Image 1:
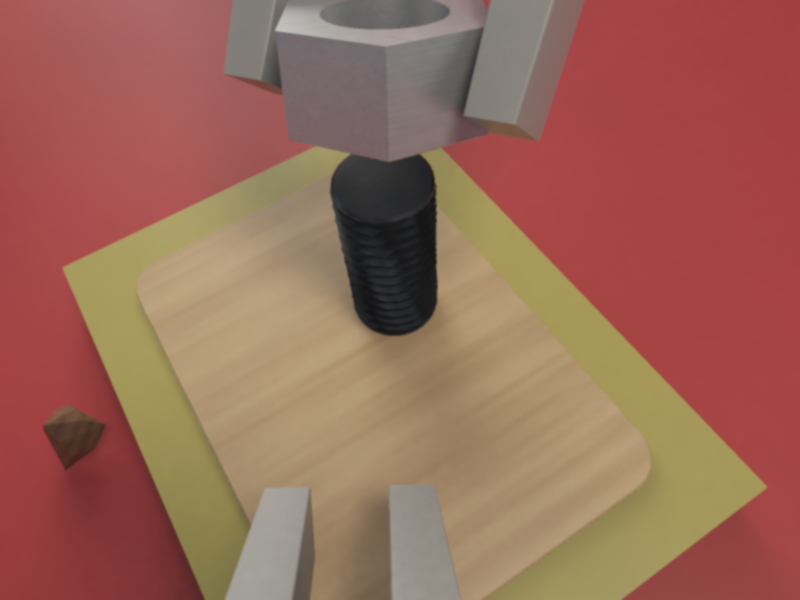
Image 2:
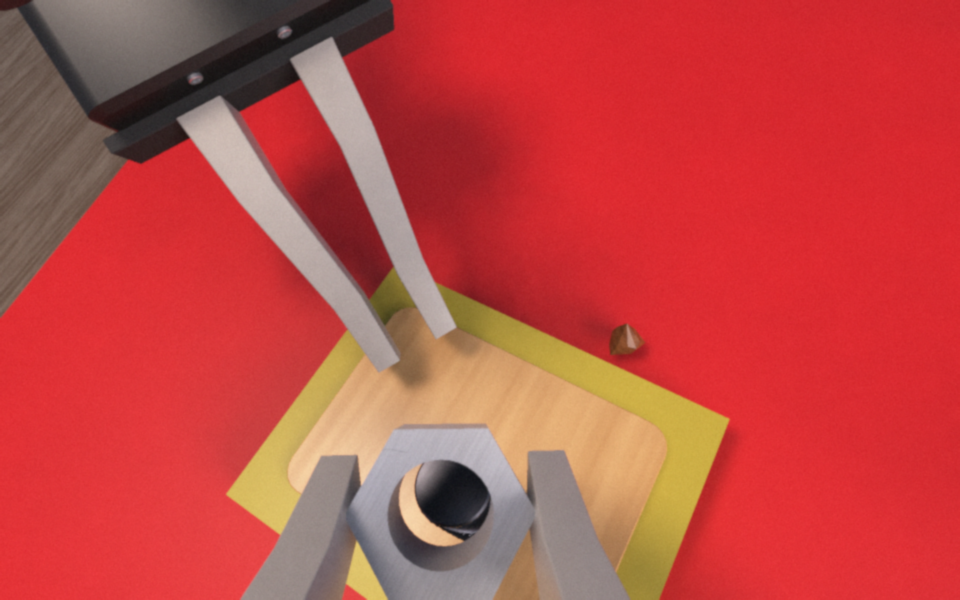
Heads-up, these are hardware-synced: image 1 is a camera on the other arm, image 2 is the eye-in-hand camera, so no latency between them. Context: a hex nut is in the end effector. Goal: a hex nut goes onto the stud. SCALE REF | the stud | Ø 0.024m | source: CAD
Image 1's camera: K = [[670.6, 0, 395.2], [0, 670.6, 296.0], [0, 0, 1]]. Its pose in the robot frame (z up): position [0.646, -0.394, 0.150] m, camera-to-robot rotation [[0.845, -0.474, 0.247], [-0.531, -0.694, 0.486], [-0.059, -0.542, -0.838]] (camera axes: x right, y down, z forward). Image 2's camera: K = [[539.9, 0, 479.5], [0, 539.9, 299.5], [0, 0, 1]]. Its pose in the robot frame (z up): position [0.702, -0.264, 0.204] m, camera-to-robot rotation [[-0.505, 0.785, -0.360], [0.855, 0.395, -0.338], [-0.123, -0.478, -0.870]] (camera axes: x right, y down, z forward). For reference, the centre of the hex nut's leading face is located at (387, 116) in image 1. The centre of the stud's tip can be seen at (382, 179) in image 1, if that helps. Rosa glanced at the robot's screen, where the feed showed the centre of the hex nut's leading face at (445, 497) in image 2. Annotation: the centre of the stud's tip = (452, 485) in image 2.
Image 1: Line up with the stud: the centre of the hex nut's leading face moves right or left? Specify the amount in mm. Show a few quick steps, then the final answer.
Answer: Leading end at (387, 116), stud at (382, 179)
Gap along the axis ≈ 13.4 mm
Pushed straight on, it lands at (391, 162)
Its miss has a component of 11.2 px right
Scale that way ≈ 4.53 px/mm
Offset = 11.2 / 4.53 = 2.5 mm
Final answer: Left, 2.5 mm
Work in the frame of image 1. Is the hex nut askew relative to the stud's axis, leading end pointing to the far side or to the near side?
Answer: Near side
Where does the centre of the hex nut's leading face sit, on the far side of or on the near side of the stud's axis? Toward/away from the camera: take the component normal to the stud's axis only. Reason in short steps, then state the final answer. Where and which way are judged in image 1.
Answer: Image 1: leading end at (387, 116), stud at (382, 179)
Image 2: leading end at (445, 497), stud at (452, 485)
Let g be the gap along the axis, d the offset away from image 1's camera, and s the offset to the right in image 1
s ≈ 2.5 mm
In image 1 it looks 12.7 mm out along the axis: 0.68 g + 0.73 d - 0.01 s = 12.7
In image 2 it looks -0.9 mm out along the axis: 0.24 g - 0.95 d + 0.22 s = -0.9
Solving: g = 13.4 mm, d = 4.9 mm
Final answer: Far side
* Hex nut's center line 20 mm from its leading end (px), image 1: (384, 14)
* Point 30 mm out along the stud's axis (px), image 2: (431, 463)
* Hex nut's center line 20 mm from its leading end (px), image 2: (440, 514)
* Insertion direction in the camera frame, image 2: [0.12, 0.48, 0.87]
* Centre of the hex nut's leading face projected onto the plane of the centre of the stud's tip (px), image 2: (453, 504)
